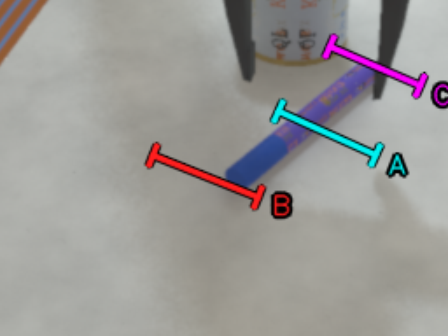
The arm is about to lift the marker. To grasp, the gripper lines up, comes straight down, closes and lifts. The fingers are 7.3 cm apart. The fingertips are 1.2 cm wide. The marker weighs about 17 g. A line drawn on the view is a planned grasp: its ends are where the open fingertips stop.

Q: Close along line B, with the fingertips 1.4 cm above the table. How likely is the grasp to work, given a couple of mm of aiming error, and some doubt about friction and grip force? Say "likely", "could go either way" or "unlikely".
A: unlikely
